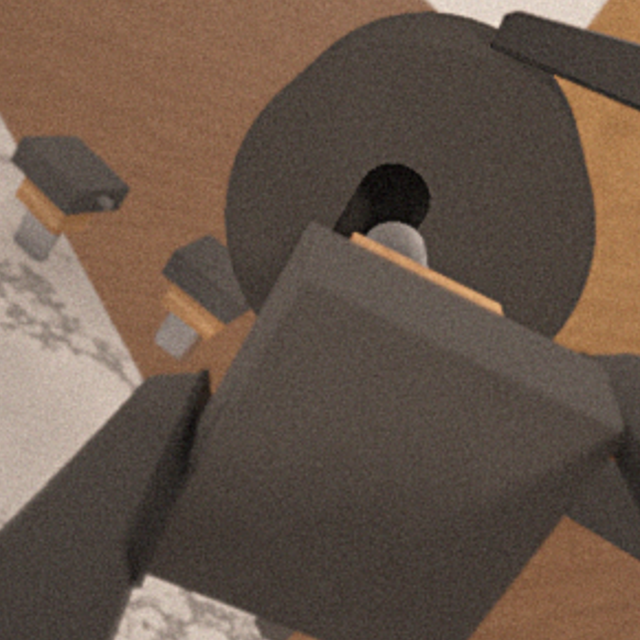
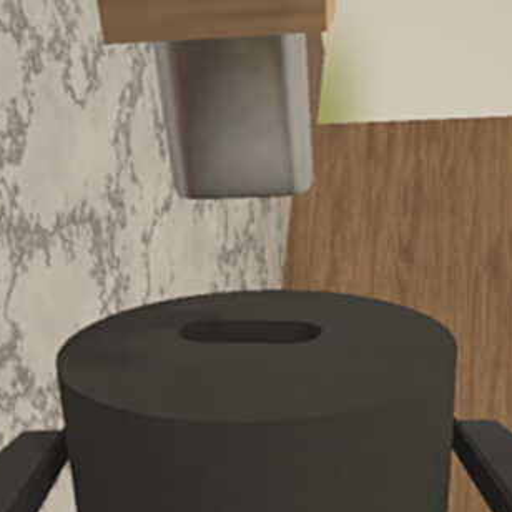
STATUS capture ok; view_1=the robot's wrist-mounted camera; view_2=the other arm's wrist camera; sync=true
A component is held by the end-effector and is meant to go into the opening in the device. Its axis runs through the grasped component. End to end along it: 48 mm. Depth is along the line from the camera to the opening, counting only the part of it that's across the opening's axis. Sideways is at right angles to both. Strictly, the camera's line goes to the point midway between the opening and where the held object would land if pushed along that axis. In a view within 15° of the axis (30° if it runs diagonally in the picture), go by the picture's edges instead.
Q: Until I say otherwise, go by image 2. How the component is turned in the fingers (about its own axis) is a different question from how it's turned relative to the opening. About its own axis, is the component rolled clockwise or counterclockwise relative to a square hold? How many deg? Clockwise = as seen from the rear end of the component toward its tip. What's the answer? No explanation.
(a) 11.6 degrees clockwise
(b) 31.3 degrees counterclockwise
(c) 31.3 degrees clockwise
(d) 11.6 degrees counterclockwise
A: c
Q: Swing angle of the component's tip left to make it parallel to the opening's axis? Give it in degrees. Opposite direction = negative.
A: 3.2
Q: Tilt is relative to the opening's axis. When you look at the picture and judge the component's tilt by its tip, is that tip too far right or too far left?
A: The tip is too far right.
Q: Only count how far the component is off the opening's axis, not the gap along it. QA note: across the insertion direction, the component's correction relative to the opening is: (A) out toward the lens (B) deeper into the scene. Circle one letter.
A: B
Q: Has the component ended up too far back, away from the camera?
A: No
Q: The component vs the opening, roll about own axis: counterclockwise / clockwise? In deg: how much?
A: Counterclockwise, 1.4 degrees
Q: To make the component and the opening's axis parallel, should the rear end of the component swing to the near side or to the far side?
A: Far side
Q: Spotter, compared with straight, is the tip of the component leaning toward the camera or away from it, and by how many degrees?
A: Away from the camera, 8.8°
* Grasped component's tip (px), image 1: (373, 280)
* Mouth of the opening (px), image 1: (375, 228)
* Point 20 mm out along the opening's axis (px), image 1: (357, 273)
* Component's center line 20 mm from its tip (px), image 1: (374, 356)
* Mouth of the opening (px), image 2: (249, 331)
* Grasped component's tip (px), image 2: (243, 189)
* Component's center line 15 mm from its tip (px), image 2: (231, 69)
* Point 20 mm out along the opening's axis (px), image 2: (243, 190)
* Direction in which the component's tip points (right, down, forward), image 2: [0.07, 0.85, 0.53]
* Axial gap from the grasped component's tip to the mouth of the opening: 21 mm
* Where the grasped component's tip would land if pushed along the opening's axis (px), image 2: (249, 336)
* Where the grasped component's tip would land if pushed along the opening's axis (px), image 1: (390, 233)
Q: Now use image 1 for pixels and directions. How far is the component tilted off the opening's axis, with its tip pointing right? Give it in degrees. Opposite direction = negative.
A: -8.8
